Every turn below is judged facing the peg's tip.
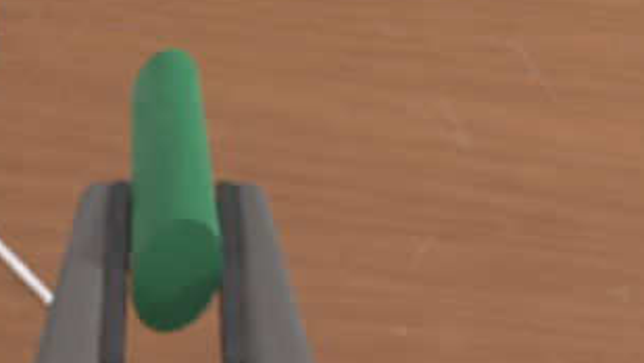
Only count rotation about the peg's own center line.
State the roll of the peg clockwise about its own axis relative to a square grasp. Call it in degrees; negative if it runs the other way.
-15
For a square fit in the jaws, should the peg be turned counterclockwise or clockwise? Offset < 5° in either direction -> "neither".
Clockwise
